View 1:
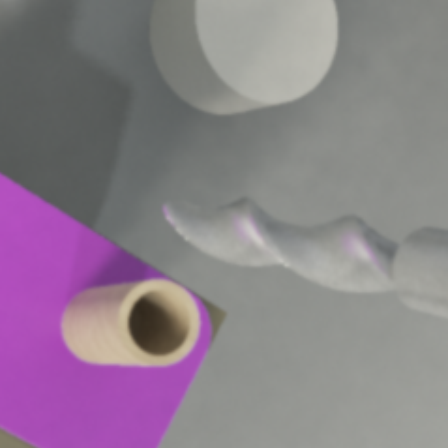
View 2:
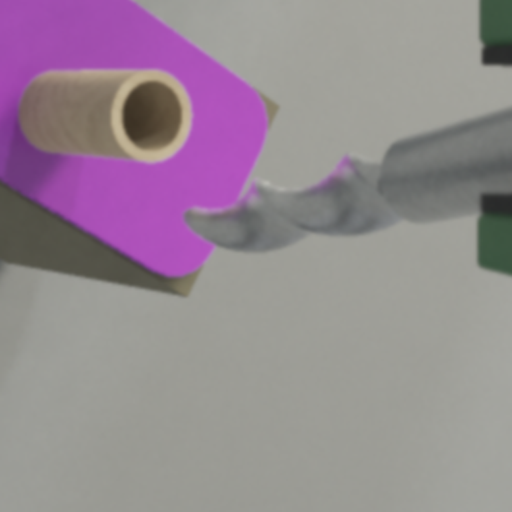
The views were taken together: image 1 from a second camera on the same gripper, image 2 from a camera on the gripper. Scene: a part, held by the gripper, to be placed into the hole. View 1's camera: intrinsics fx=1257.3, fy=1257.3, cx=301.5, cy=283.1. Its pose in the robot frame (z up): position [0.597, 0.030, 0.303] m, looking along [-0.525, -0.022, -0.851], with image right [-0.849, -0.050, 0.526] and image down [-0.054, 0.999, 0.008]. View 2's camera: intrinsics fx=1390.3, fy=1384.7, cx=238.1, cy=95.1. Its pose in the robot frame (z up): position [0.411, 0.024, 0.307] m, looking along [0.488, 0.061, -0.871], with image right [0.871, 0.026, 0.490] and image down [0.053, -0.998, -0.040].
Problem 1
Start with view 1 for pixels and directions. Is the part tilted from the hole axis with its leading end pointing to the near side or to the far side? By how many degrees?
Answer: 7 deg to the near side

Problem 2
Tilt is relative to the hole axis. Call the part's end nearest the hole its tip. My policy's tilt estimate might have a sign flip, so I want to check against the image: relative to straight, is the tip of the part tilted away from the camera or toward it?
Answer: The tip is tilted toward the camera.

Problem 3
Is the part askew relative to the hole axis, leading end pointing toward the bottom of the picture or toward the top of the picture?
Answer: up
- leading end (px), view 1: [189, 219]
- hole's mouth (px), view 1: [159, 322]
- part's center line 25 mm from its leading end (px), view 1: [279, 238]
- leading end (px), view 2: [212, 226]
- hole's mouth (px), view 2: [152, 116]
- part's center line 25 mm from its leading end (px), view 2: [290, 208]
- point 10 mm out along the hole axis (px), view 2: [186, 117]
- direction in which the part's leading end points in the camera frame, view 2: [-0.42, 0.18, 0.89]
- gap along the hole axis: 16.3 mm
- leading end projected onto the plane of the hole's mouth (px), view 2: [155, 217]
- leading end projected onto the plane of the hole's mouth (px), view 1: [153, 227]

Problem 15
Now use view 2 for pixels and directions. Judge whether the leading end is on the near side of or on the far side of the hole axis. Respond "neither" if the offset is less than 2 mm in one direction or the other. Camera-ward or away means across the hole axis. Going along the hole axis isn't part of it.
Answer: far side

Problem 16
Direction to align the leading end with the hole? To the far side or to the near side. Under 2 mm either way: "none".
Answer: near side

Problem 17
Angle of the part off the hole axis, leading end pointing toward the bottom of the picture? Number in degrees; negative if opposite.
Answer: 10

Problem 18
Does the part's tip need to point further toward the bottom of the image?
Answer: No
